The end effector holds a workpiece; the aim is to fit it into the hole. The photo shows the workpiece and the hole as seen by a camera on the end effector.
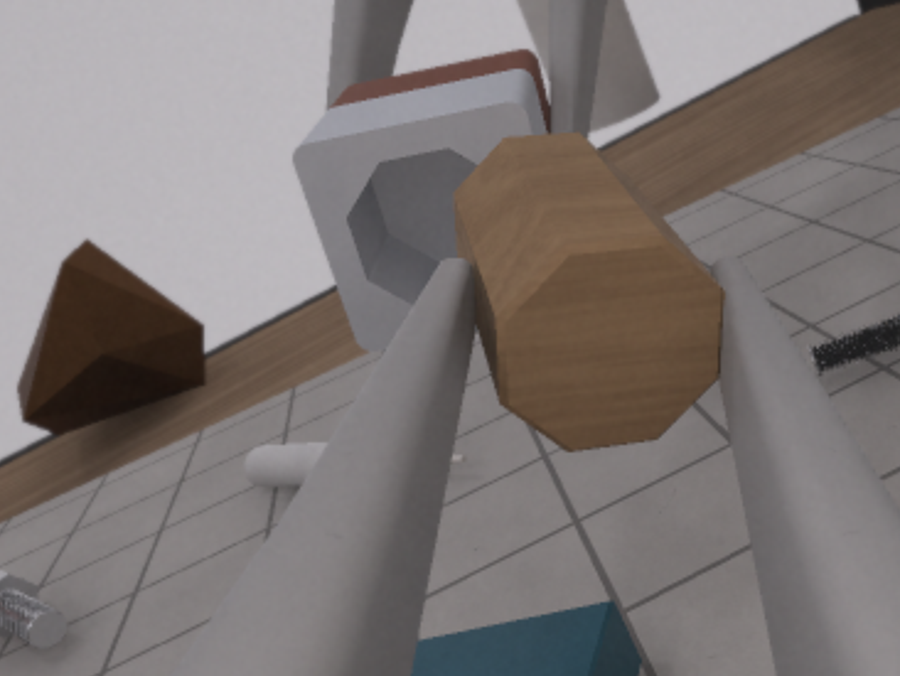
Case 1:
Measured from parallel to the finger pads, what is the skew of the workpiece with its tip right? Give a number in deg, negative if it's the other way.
-13
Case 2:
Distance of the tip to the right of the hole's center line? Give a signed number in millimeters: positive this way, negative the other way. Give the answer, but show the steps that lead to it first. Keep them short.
Tip at (543, 218), hole at (437, 233)
Gap along the axis ≈ 7.9 mm
Pushed straight in, it lands at (545, 201)
Its miss has a component of 97.2 px right
Scale that way ≈ 5.74 px/mm
Offset = 97.2 / 5.74 = 16.9 mm
Answer: 16.9
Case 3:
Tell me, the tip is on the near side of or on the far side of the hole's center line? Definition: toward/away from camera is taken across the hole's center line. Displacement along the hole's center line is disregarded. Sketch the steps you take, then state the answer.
Tip at (543, 218), hole at (437, 233)
Gap along the axis ≈ 7.9 mm
Pushed straight in, it lands at (545, 201)
Its miss has a component of 56.2 px to the near side
Scale that way ≈ 5.25 px/mm
Offset = 56.2 / 5.25 = 10.7 mm
Answer: near side
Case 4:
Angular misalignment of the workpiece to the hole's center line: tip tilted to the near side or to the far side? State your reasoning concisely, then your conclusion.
Tip at (543, 218)
30 mm back along its center line: (583, 292)
If it were straight, that would be at (534, 298)
The difference has a component of 14.8 px to the near side
At about 6.36 px/mm, that's 14.8 / 6.36 = 2.3 mm
Its tail end leans asin(2.3 / 30) = 4° that way, so its tip points to the far side
Answer: far side
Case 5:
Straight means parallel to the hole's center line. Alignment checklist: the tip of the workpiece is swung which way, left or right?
left
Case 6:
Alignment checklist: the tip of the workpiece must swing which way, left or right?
right
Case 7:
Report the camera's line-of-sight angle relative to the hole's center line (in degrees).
24°
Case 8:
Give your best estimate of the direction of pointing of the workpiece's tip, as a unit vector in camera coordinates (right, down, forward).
[-0.24, -0.39, 0.89]
